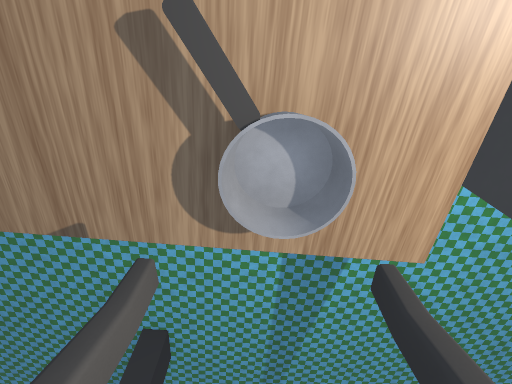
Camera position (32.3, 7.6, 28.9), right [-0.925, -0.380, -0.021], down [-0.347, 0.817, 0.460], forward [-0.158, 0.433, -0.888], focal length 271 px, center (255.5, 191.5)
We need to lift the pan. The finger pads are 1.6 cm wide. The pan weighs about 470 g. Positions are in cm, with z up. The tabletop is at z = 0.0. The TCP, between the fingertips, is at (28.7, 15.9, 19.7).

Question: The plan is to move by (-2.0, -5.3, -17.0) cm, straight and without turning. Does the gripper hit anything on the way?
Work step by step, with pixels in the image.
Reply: Path of the gripper's tip: (264, 275) to (304, 110)
Height above the table: 19.7 cm to 2.7 cm
After 15.4 cm, a finger hits the pan at (244, 130).
Answer: Yes.

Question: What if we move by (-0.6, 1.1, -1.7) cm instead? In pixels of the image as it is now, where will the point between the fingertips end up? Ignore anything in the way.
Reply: (267, 268)

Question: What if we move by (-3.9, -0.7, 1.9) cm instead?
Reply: (360, 327)
